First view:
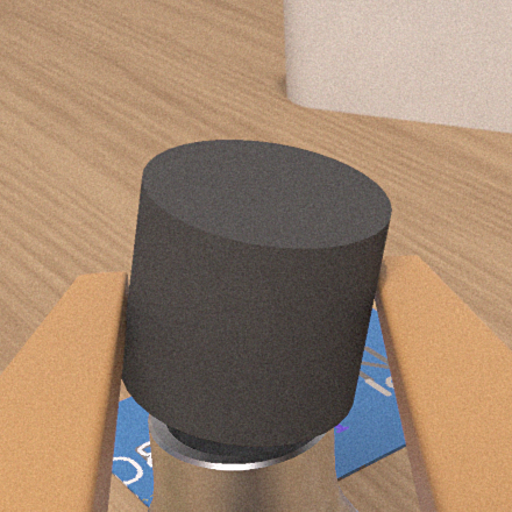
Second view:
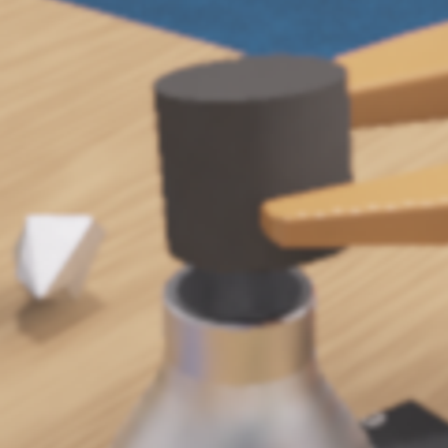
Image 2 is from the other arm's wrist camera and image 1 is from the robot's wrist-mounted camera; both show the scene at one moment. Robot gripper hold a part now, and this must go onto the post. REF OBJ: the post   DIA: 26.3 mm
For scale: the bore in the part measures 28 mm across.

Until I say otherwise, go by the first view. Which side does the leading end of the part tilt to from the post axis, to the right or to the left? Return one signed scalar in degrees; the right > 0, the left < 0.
-11

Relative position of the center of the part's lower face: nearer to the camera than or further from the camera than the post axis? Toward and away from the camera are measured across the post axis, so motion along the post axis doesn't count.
nearer

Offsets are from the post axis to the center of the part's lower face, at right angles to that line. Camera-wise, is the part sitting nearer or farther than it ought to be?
nearer
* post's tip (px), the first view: (240, 409)
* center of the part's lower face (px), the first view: (238, 377)
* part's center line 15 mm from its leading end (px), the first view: (253, 280)
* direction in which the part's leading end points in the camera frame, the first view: [-0.15, 0.91, 0.39]
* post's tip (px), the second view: (239, 288)
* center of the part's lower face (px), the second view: (261, 242)
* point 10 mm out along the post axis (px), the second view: (239, 235)
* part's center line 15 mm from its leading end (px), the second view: (255, 156)
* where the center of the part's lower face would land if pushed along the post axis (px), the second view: (261, 284)
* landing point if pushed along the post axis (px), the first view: (241, 426)
